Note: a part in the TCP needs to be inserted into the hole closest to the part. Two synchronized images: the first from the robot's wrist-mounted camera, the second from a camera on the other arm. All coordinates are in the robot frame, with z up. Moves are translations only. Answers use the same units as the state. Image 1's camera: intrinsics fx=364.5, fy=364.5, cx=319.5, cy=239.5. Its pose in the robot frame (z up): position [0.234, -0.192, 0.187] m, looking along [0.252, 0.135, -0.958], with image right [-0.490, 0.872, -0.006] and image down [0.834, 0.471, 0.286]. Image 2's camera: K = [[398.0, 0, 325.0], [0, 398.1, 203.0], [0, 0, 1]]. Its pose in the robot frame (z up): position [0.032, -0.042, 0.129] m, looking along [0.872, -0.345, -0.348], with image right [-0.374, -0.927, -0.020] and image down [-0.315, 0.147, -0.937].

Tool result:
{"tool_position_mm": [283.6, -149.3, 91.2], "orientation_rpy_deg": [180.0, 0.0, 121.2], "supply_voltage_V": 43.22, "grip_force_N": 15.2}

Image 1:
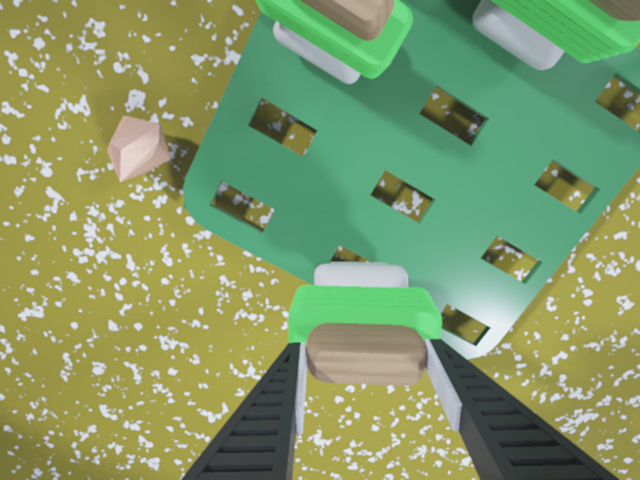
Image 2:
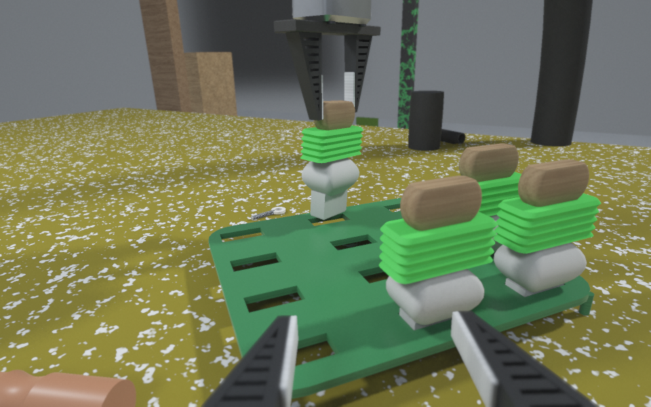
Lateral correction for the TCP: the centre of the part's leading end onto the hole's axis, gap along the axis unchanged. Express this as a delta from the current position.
[-0.3, -0.1, 0.0]
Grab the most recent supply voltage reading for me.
43.22 V
